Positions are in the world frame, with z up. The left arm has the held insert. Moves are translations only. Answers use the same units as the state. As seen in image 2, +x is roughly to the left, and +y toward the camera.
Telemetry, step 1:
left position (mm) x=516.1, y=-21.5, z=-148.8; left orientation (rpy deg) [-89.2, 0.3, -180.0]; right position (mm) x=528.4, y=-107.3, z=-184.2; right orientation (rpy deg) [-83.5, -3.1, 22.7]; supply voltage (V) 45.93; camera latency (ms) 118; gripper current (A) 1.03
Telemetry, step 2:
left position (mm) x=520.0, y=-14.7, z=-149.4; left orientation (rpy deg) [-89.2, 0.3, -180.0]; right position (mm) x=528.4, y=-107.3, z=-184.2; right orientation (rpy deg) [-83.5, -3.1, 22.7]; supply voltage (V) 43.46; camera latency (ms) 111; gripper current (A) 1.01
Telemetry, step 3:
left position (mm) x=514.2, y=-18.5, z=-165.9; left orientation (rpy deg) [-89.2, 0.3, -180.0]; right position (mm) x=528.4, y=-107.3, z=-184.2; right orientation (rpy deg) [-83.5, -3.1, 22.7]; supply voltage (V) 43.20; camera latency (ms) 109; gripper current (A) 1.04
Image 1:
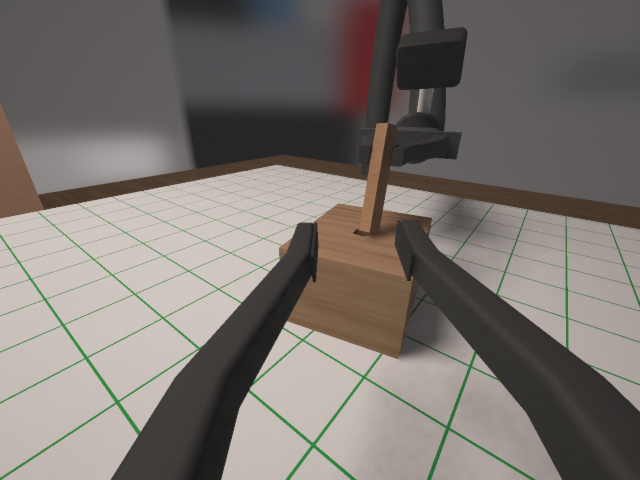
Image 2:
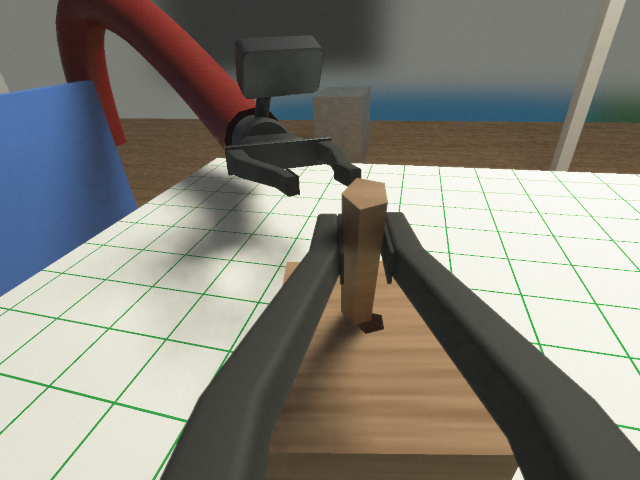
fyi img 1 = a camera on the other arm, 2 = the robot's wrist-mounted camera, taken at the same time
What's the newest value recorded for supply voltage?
43.20 V
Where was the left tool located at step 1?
x=516.1, y=-21.5, z=-148.8
